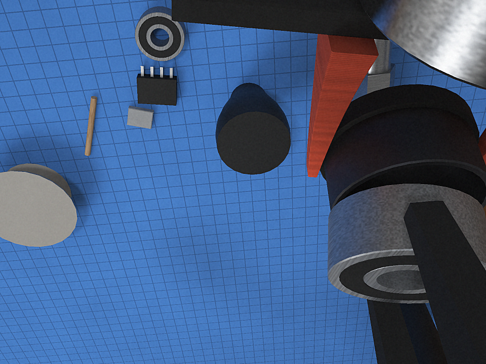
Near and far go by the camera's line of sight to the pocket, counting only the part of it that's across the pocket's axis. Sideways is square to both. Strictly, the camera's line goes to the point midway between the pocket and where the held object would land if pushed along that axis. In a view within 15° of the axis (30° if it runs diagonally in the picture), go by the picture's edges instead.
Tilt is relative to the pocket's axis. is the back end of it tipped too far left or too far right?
left

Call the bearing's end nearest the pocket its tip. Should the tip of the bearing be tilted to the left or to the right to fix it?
The tip should be tilted to the left.

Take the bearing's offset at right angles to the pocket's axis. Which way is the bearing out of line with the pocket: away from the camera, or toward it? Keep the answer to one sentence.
It is out of line toward the camera.

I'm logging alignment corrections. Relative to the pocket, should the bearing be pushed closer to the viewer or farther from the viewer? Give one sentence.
It should be pushed farther from the viewer.

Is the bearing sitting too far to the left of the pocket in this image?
Yes
